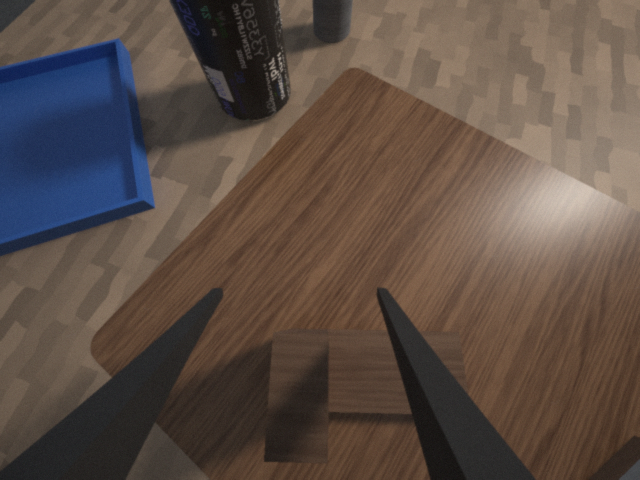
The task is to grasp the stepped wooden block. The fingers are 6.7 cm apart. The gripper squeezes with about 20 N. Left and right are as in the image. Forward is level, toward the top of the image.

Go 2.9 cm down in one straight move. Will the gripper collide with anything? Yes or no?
No
